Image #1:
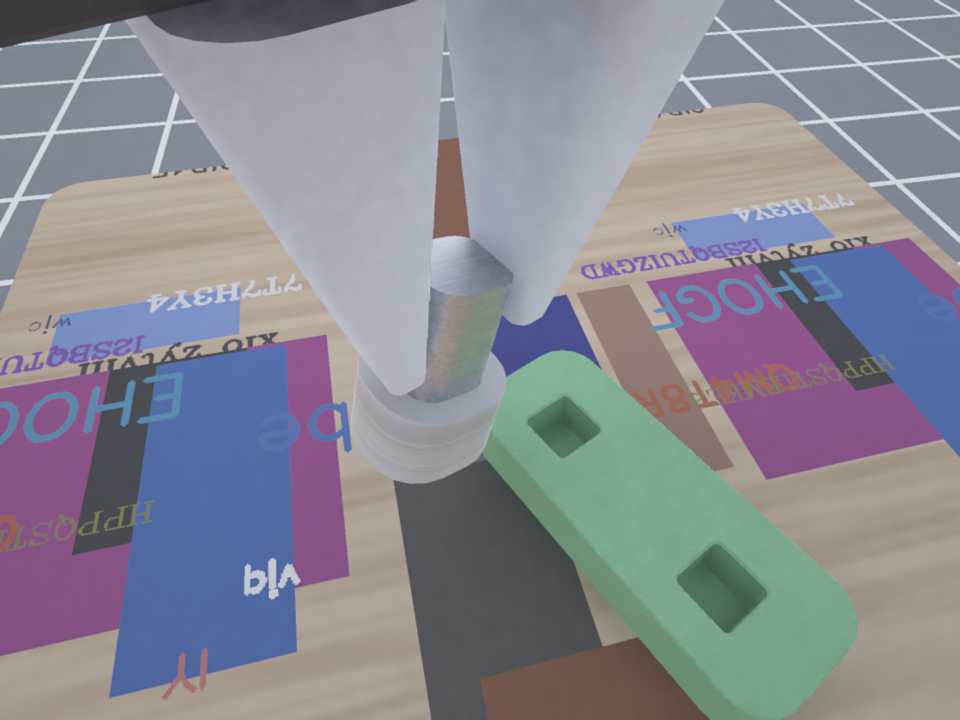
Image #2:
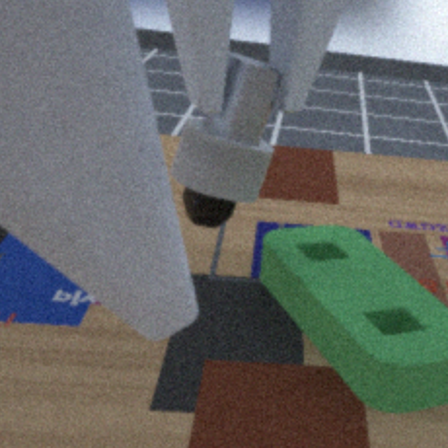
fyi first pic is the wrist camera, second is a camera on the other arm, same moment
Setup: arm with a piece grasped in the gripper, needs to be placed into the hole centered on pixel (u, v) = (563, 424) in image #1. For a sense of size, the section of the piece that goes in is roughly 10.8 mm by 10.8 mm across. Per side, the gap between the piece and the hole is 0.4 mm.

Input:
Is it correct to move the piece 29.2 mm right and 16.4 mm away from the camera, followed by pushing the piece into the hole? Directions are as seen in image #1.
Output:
No. Tilt the piece's tail end 12° left and 10° towards the camera, pivoting on its lower end. Then make that move, and guide it straight in.
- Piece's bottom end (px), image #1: [411, 467]
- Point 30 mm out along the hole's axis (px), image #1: [584, 327]
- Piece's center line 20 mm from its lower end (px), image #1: [429, 389]
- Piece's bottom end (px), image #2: [201, 222]
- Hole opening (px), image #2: [322, 250]
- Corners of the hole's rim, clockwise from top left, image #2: [295, 244], [332, 240], [350, 257], [312, 261]
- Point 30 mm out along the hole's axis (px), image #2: [333, 147]
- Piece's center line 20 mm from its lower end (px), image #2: [225, 151]
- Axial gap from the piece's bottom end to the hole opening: 8.7 mm
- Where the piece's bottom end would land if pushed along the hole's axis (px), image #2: [199, 252]
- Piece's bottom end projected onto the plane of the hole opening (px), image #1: [414, 489]

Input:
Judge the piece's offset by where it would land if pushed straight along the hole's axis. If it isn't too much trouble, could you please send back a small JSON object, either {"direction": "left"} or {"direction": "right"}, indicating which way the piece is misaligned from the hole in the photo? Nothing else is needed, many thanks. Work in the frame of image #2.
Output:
{"direction": "left"}

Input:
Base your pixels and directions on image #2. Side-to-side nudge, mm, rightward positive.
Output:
32.7 mm

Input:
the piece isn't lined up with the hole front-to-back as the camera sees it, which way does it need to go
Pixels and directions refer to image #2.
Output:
back, away from the camera
